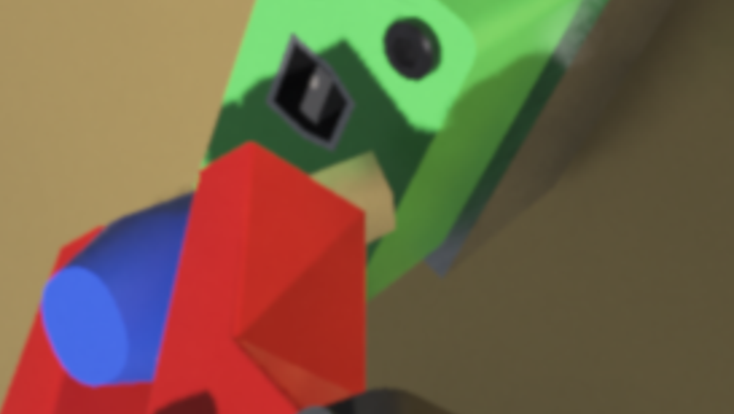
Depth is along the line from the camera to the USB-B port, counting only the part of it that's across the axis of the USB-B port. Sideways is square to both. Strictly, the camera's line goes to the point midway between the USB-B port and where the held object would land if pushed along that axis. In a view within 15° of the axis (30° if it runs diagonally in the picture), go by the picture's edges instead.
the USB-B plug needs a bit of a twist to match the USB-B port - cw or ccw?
ccw
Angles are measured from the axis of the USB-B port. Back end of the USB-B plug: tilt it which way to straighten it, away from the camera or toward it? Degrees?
Away from the camera, 12°
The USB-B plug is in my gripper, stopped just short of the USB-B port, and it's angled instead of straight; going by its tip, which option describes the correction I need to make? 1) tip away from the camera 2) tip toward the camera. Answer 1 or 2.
2
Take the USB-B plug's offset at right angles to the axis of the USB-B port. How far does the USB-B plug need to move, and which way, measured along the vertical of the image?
11.0 mm toward the top
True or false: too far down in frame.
True
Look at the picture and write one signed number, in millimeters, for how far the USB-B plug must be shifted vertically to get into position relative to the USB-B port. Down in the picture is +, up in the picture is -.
-11.0 mm
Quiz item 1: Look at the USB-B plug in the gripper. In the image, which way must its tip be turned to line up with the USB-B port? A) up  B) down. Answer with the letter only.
A
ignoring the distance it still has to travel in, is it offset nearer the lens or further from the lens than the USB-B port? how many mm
nearer the lens, 4.3 mm
